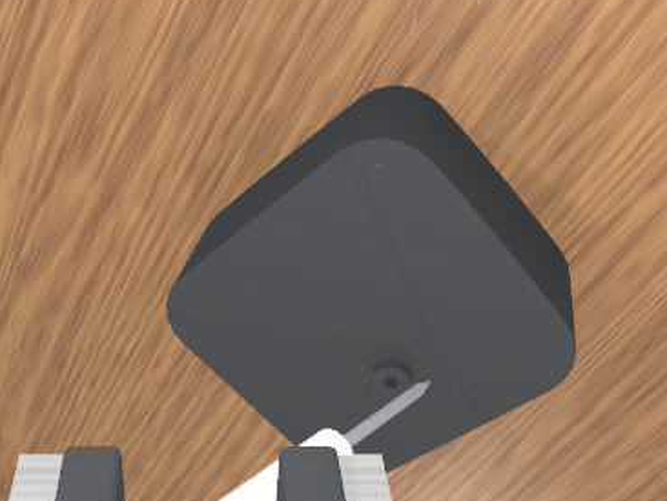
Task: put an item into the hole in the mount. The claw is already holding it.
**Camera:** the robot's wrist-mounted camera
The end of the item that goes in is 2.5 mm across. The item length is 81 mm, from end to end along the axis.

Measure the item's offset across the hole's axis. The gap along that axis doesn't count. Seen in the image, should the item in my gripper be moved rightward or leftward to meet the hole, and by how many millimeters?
Leftward, 7.7 mm
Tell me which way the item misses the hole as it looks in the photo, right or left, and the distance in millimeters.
Right, 7.7 millimeters
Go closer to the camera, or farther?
Farther.
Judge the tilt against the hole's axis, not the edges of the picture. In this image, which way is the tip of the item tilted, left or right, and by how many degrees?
Right, 30 degrees
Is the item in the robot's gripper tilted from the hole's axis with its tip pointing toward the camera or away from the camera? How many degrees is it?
Away, 3°
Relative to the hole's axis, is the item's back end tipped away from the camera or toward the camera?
Toward
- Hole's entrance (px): x=391, y=383
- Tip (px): x=429, y=381
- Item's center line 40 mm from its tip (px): x=296, y=478
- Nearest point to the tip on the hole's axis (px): x=390, y=388
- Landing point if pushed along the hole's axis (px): x=430, y=376
